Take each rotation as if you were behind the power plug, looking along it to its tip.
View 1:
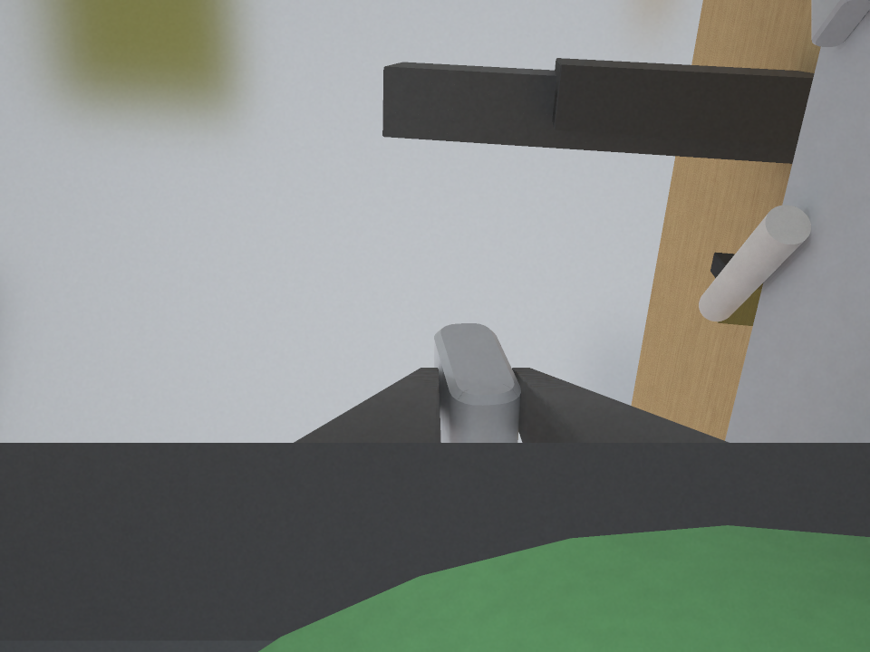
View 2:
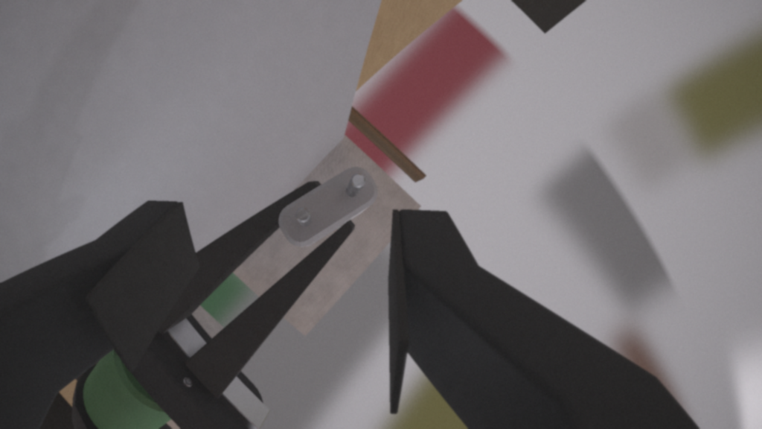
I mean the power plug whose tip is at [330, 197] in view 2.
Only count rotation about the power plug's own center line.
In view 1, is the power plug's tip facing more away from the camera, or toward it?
Away

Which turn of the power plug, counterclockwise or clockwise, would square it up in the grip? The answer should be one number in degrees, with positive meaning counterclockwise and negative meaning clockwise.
-8
